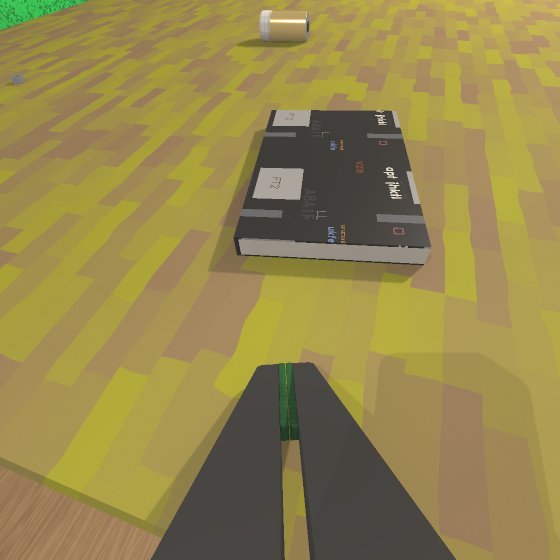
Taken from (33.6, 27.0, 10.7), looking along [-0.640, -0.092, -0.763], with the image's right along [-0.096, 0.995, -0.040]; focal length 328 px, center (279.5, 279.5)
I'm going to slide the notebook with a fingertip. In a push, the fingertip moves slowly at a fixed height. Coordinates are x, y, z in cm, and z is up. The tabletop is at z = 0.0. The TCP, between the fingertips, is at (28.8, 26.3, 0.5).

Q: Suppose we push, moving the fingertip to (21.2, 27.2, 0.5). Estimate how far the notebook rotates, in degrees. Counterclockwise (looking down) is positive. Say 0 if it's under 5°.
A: 0

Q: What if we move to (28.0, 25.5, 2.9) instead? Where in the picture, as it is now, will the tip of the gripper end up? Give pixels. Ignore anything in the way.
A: (256, 306)
